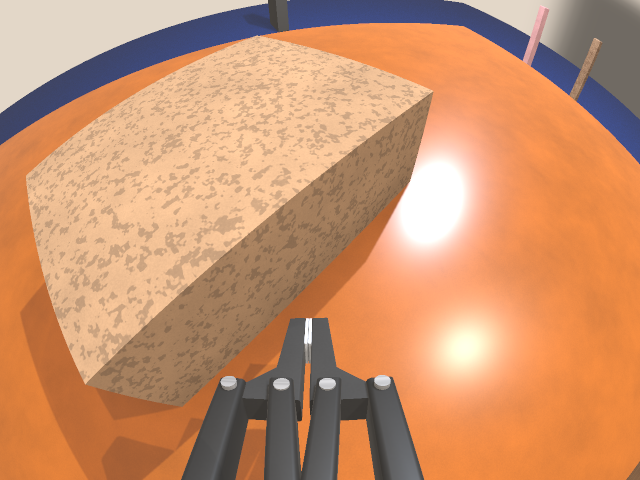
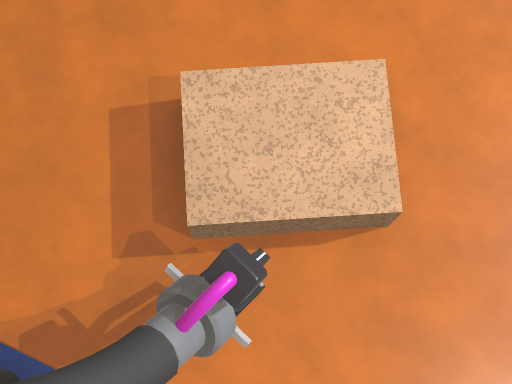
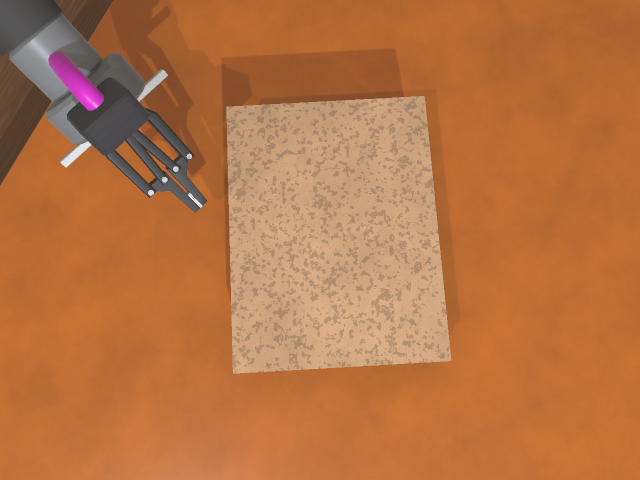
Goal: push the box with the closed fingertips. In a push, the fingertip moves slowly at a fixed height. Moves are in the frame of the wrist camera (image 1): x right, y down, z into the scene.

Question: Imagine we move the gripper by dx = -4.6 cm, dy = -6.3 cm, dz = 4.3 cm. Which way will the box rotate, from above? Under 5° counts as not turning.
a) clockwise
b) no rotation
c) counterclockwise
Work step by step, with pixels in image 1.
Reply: The push goes from [309, 328] to [228, 188].
In image 1, it goes mostly up.
The center of mass is at [215, 169]. Projected to the push's height, it's at [212, 161].
The push's line passes through the center of mass.
Pushing up, through the center of mass, slides it with almost no turn.
Answer: b
